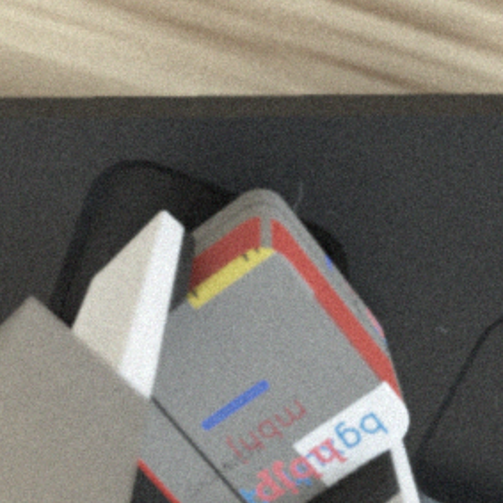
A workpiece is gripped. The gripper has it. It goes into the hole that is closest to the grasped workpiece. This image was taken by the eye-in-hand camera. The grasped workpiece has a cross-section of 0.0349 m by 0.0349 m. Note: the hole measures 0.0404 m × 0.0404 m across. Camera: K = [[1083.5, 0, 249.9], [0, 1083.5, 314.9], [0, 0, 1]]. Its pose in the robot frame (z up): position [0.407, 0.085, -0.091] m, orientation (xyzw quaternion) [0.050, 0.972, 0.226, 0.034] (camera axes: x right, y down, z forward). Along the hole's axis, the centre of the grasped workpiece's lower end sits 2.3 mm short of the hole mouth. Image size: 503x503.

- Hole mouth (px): (189, 310)
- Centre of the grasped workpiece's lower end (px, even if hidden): (245, 322)
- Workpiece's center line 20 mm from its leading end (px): (244, 372)
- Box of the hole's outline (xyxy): [39, 158, 350, 444]
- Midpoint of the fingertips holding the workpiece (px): (250, 356)
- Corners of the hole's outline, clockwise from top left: (112, 158), (350, 249), (258, 444), (39, 367)
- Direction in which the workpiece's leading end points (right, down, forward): [0.00, -0.36, 0.93]
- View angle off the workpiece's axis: 21.5°
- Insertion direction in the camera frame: [0.04, -0.44, 0.90]
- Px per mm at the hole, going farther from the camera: 5.4
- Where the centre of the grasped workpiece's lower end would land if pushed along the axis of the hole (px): (245, 316)
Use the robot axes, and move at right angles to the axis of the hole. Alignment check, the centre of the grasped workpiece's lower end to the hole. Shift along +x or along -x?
+x
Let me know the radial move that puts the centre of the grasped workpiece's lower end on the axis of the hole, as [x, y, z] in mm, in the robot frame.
[9.2, -2.0, 0.0]
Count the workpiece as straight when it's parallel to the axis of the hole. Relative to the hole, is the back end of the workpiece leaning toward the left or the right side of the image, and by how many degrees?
Toward the right side, 1.6 degrees
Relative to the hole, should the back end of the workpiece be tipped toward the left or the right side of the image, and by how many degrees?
Toward the left side, 1.6 degrees
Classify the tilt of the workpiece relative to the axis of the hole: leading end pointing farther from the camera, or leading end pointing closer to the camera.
Farther
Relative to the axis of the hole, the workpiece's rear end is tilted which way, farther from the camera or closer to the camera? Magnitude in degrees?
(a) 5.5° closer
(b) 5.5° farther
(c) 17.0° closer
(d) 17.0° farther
a
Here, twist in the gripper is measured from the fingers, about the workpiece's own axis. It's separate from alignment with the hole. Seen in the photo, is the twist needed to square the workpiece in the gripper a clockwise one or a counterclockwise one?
It's a counterclockwise twist.
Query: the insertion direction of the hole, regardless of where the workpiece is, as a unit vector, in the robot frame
[0.00, 0.00, -1.00]
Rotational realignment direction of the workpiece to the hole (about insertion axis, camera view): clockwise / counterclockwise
counterclockwise
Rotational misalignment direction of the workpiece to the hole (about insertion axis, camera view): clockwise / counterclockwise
clockwise
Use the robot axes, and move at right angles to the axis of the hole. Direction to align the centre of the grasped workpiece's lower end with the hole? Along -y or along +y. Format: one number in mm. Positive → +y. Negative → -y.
-2.0
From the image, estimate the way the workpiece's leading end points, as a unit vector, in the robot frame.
[0.05, 0.09, -0.99]
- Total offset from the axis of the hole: 9.4 mm
